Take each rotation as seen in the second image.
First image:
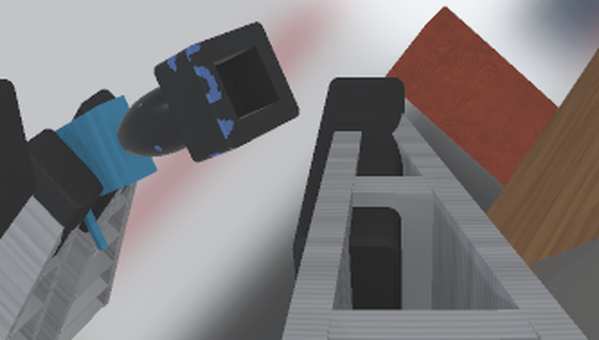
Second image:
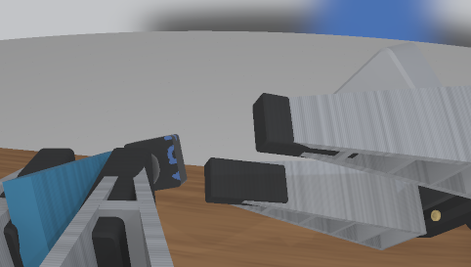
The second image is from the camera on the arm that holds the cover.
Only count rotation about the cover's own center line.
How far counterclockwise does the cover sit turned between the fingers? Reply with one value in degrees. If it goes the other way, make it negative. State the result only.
+11
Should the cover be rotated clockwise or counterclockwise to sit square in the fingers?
Clockwise
